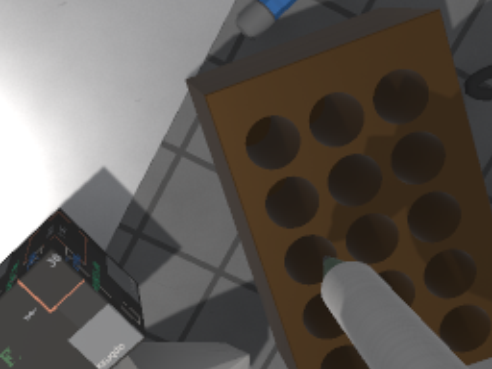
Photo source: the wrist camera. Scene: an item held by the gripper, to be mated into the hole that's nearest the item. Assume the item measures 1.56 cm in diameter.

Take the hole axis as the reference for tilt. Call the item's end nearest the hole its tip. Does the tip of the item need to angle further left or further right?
Further left
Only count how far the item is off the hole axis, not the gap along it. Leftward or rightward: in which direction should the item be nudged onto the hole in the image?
Leftward
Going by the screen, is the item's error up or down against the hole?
The error is up on the screen.
